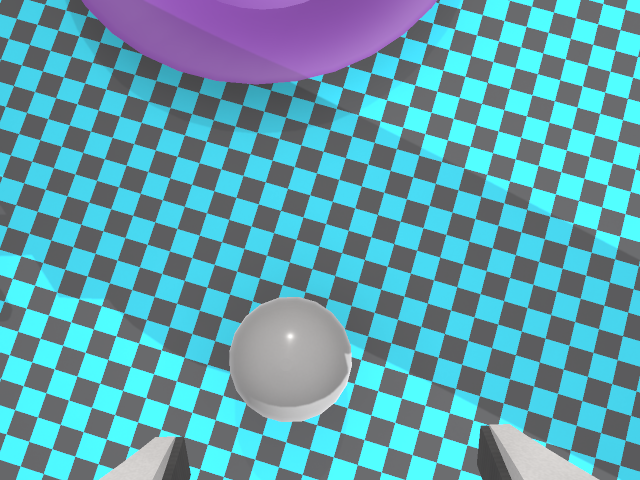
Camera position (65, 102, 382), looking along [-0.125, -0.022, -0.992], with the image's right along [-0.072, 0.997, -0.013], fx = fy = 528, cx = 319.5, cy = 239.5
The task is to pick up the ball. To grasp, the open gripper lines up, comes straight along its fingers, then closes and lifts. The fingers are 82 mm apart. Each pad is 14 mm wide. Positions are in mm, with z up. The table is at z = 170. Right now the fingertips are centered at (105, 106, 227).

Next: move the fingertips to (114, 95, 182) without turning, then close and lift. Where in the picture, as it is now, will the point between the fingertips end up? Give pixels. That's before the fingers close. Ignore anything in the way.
(299, 439)

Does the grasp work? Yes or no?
No

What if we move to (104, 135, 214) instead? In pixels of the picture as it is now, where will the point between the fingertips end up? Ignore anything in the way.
(427, 440)

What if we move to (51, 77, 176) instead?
(267, 264)

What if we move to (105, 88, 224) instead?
(268, 442)

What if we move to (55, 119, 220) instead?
(385, 277)

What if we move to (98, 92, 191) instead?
(294, 398)

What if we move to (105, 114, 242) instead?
(362, 467)
